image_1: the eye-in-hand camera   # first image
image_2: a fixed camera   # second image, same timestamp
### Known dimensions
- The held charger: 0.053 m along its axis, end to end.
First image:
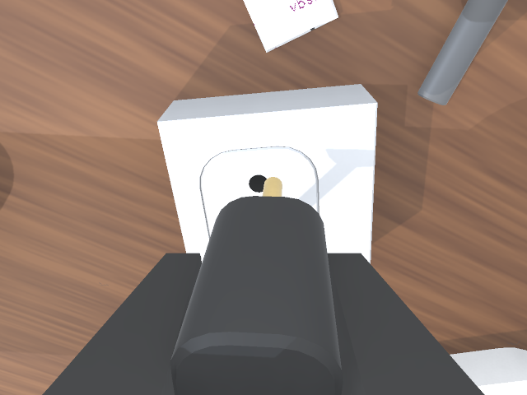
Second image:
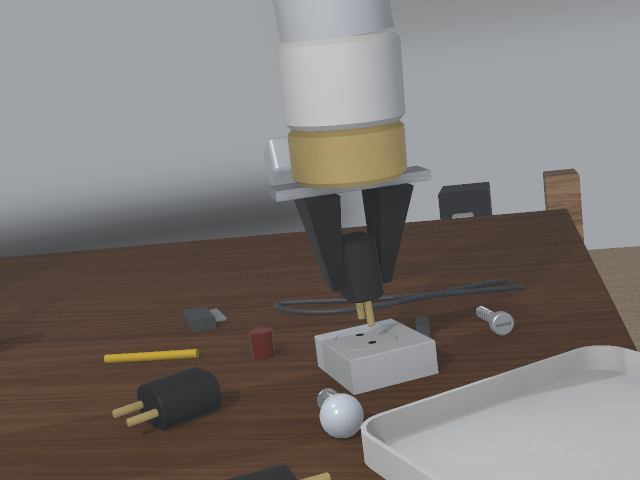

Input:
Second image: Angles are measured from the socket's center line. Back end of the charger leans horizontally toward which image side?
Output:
Left
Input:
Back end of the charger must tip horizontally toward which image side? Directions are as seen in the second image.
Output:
Right
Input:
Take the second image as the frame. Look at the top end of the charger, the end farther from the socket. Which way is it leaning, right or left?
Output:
Left
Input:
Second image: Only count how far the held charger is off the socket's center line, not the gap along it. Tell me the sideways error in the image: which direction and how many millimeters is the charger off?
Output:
Right, 2 mm
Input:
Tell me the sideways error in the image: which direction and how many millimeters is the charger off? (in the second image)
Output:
Right, 2 mm
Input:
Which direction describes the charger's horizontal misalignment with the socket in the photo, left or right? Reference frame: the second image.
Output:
Right
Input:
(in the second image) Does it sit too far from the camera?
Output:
Yes.
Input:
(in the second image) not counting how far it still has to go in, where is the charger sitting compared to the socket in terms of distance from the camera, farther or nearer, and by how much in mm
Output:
farther, 5 mm
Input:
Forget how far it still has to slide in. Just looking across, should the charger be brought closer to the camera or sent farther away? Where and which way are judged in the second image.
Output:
closer
